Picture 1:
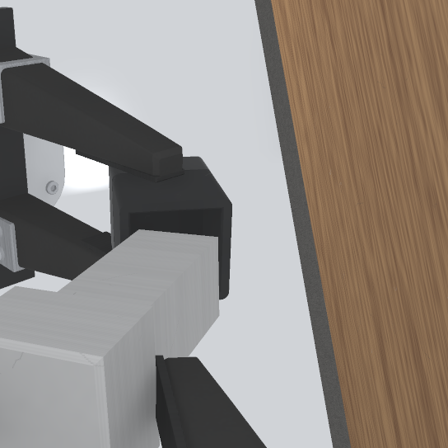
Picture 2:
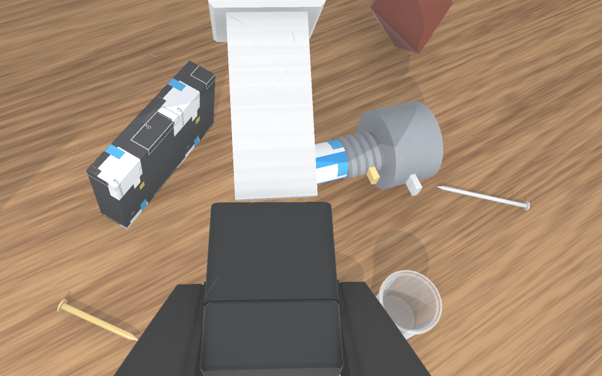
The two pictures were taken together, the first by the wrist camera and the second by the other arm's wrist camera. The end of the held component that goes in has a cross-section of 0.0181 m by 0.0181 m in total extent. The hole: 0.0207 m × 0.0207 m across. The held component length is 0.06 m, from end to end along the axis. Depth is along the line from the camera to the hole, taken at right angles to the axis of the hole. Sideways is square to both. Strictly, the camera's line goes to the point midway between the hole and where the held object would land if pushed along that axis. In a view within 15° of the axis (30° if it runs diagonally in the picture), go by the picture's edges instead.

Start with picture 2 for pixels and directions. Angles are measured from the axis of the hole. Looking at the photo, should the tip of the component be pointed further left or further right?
It should be pointed further left.

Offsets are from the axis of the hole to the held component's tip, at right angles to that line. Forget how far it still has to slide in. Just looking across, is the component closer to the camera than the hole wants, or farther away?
closer

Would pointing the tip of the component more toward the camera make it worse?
No

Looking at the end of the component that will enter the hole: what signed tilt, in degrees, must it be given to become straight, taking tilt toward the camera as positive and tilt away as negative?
31°
